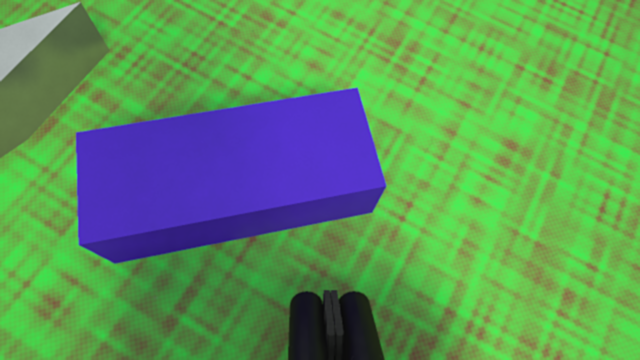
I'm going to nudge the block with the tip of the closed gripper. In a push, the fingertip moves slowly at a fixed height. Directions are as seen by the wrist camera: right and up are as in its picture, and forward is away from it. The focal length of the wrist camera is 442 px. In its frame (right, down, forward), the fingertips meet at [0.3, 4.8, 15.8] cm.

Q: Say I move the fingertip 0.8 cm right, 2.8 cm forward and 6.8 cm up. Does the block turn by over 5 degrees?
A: Yes

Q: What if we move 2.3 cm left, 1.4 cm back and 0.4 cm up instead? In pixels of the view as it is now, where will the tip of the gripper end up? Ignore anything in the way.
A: [258, 314]

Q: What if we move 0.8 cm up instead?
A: [329, 291]
